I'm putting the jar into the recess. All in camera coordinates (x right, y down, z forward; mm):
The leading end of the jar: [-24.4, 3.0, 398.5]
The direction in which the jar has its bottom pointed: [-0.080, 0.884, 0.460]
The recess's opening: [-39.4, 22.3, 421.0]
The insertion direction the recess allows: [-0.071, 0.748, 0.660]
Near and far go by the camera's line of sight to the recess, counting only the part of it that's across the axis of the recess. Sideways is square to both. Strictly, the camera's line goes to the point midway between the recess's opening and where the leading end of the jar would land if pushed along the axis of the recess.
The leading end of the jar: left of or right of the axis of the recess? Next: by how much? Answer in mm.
12.7 mm right
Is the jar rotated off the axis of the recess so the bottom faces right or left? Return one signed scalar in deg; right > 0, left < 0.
-1.2
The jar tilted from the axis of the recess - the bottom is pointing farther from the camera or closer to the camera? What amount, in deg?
13.9° closer
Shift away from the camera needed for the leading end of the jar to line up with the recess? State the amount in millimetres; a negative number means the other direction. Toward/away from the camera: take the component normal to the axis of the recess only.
4.6
